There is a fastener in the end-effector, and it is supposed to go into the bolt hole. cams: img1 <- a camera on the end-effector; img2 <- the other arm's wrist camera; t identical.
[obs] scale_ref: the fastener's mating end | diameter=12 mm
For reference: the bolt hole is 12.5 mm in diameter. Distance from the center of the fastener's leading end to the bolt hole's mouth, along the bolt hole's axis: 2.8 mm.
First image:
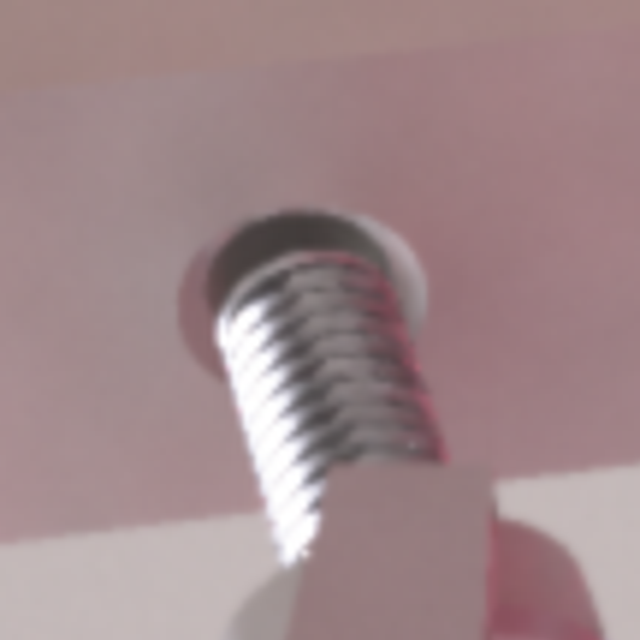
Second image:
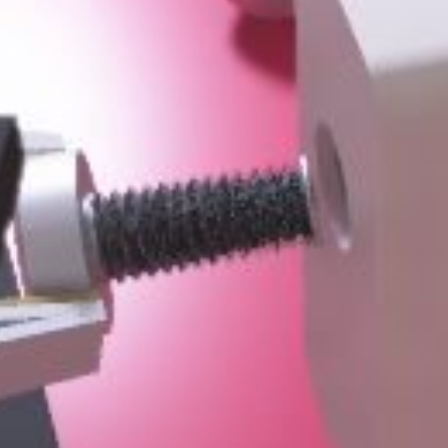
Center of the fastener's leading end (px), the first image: (306, 310)
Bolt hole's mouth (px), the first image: (302, 305)
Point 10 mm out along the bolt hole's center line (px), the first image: (315, 405)
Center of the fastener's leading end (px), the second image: (314, 201)
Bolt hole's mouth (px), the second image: (332, 185)
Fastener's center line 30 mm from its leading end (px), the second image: (71, 244)
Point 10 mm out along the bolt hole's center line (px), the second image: (253, 200)
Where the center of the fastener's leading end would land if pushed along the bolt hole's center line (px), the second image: (336, 196)
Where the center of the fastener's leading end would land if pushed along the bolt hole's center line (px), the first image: (302, 283)
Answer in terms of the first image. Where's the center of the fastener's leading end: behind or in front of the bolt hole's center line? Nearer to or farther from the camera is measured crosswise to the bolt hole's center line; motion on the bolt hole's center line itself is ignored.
In front
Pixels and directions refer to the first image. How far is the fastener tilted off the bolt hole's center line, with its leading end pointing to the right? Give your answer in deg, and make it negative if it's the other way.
-7
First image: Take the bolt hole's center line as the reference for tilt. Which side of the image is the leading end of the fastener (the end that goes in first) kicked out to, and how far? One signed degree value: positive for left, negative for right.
7°
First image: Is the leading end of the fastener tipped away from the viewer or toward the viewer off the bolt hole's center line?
Toward
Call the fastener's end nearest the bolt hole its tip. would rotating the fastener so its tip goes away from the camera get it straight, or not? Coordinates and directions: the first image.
yes
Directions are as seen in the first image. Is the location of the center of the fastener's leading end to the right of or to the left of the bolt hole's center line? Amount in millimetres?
Right, 0.2 mm
